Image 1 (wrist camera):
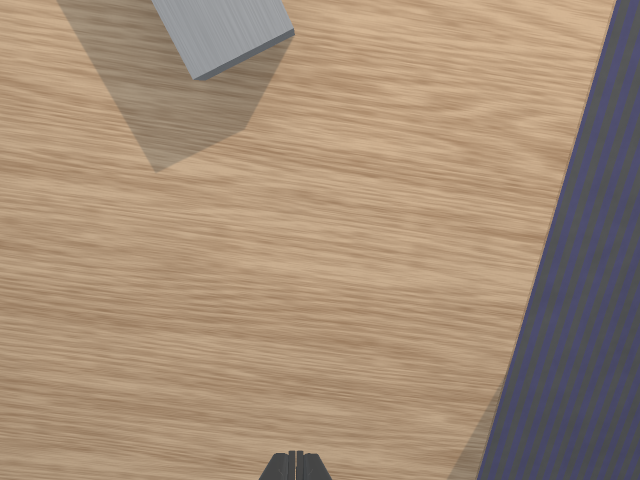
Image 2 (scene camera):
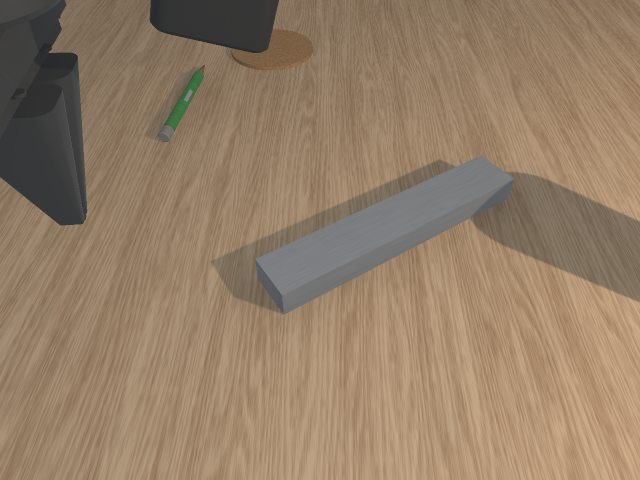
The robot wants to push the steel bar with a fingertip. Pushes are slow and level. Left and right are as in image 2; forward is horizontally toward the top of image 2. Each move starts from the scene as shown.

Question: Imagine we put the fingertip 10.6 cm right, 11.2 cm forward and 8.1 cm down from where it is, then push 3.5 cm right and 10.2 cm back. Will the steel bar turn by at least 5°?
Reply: Yes.

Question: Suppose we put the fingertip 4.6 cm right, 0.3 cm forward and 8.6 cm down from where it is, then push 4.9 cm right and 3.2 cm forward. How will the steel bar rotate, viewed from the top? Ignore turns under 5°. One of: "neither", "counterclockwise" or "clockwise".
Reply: neither

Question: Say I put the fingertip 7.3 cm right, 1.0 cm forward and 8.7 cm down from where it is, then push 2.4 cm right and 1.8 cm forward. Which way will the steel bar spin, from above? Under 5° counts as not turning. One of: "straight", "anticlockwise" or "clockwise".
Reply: straight

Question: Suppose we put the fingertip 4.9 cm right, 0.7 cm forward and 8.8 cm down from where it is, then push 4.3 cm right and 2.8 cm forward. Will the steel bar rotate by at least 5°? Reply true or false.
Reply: false

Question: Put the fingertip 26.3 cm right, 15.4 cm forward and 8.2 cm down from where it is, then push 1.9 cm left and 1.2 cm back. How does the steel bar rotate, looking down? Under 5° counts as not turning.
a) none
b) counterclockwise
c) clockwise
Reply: a
